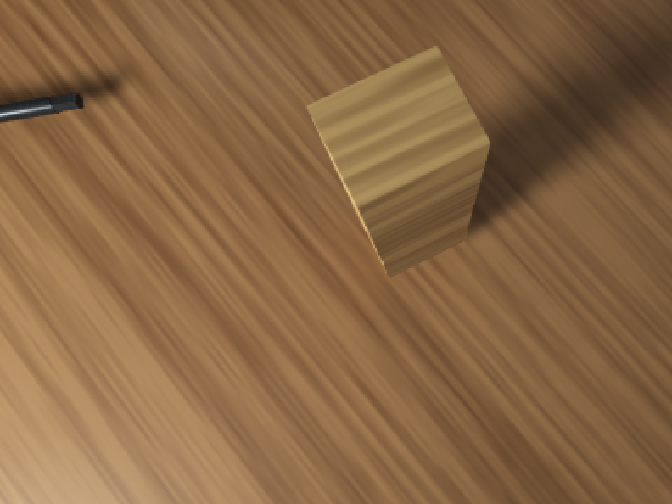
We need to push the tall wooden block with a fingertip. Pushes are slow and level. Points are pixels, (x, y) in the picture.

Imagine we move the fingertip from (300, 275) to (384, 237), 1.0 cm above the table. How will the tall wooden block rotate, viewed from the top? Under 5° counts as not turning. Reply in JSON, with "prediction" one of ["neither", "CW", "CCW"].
{"prediction": "neither"}
